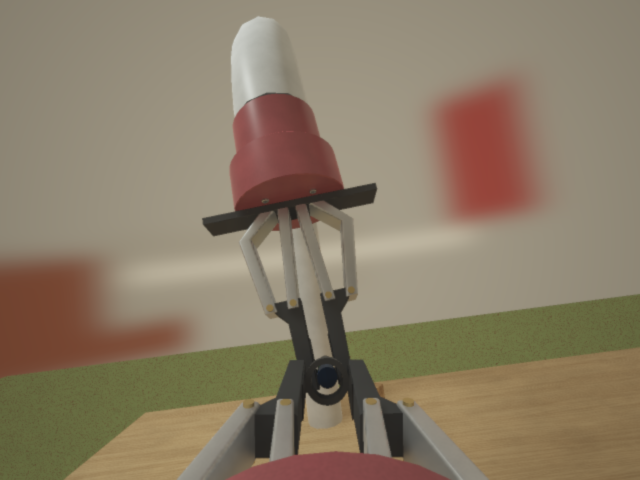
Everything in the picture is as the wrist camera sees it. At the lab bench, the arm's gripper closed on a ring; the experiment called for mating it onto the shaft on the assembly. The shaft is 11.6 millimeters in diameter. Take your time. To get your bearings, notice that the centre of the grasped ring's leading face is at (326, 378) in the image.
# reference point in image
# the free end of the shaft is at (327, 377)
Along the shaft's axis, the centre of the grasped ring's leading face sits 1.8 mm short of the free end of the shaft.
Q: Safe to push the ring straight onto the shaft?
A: Yes. It's lined up and straight, so guide it straight on.
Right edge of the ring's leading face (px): (346, 378)
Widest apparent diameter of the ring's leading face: 44 px
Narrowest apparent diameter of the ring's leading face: 40 px
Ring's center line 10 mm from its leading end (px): (326, 380)
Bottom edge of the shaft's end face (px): (327, 388)
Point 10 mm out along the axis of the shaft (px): (327, 379)
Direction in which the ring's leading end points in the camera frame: [0.01, 0.29, 0.96]
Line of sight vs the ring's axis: 6°
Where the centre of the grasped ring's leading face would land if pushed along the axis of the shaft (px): (326, 377)
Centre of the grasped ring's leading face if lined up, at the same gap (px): (327, 378)
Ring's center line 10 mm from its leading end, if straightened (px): (326, 380)
